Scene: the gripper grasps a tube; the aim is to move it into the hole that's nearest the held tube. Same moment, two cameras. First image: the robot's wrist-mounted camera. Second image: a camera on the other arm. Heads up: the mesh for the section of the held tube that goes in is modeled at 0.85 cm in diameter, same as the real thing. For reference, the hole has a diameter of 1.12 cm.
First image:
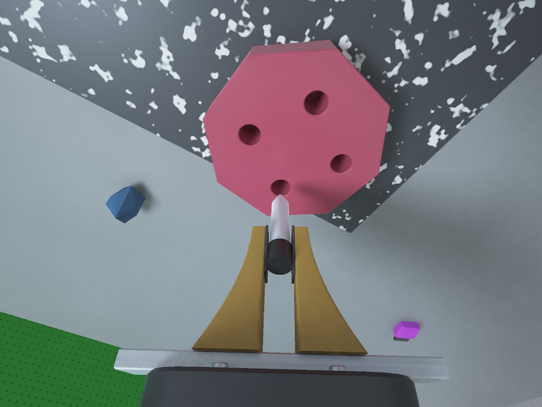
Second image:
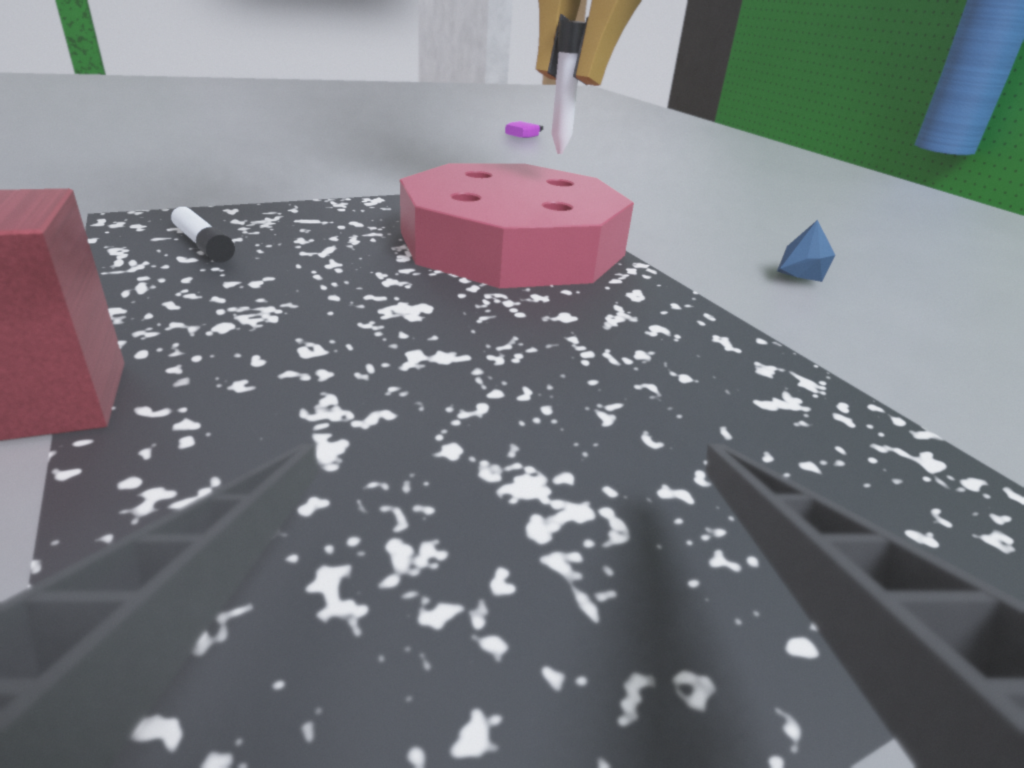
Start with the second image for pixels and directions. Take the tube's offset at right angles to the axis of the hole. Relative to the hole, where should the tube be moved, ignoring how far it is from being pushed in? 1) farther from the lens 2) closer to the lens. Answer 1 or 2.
1

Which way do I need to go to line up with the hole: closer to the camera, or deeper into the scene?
Deeper into the scene.

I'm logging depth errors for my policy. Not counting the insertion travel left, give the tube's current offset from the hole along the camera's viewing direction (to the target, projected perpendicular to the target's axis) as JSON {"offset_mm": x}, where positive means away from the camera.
{"offset_mm": -3.7}

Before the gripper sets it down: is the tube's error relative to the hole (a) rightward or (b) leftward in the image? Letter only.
b

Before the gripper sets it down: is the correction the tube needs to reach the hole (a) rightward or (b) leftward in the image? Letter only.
a

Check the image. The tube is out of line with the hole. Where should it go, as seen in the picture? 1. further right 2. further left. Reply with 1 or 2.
1
